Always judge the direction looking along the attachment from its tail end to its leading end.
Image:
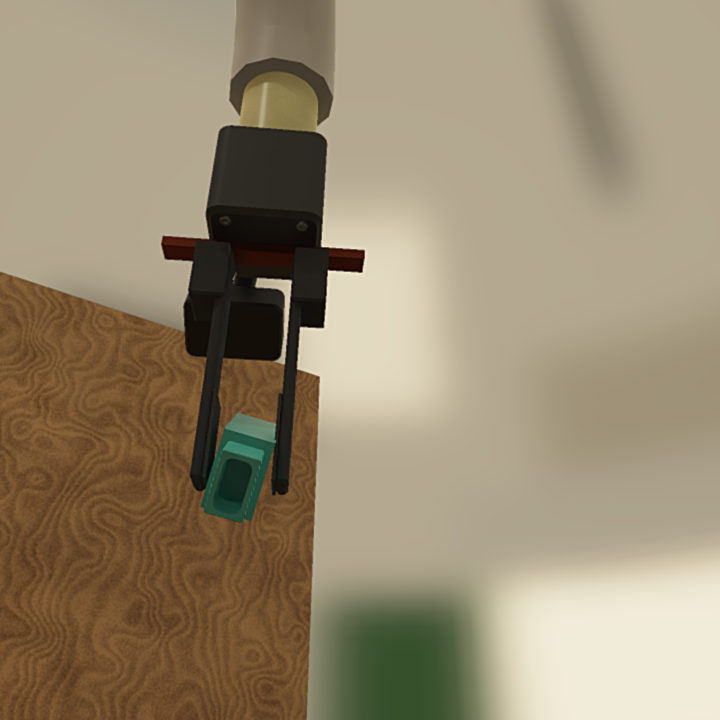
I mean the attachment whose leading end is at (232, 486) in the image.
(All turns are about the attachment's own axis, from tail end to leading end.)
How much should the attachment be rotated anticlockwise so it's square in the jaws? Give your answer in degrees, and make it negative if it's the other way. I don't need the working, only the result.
-14
